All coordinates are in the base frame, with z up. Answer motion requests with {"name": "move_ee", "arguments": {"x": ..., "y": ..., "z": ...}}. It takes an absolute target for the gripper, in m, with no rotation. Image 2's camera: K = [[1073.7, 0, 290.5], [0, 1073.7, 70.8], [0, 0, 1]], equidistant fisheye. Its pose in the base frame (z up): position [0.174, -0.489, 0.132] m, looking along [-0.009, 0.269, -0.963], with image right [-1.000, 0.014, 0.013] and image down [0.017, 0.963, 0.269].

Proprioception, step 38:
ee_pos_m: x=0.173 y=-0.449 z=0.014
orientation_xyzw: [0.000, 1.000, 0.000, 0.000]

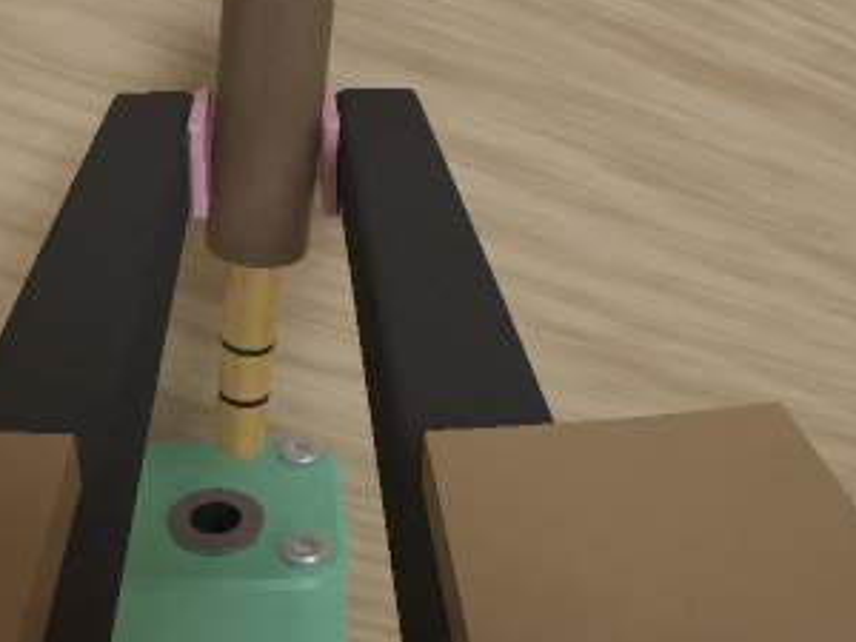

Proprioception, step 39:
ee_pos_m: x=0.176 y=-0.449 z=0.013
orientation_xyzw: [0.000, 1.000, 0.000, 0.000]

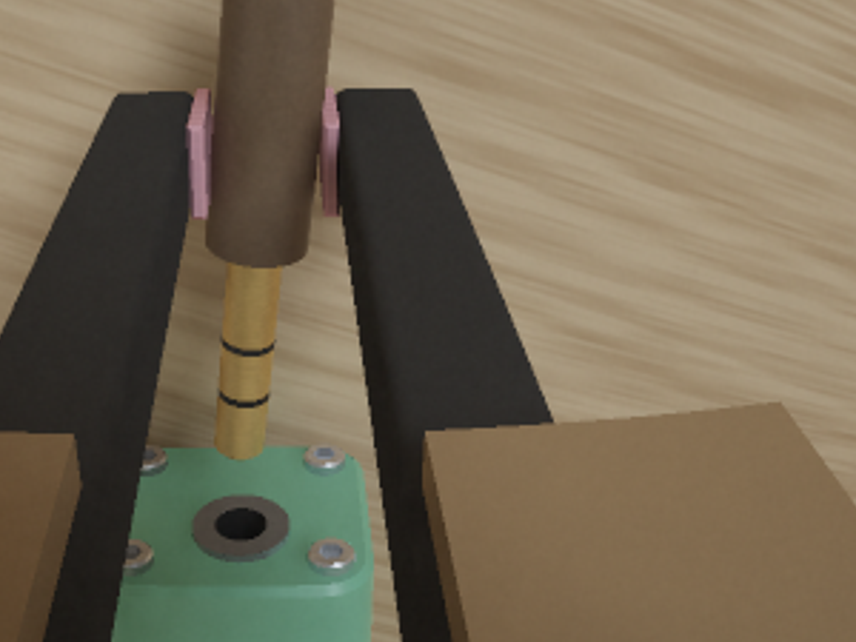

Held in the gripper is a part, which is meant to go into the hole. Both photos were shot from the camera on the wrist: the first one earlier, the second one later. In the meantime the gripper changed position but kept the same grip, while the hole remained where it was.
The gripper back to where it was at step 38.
{"name": "move_ee", "arguments": {"x": 0.173, "y": -0.449, "z": 0.014}}
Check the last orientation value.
[0.000, 1.000, 0.000, 0.000]
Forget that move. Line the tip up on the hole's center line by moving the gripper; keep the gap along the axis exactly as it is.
{"name": "move_ee", "arguments": {"x": 0.176, "y": -0.449, "z": 0.016}}
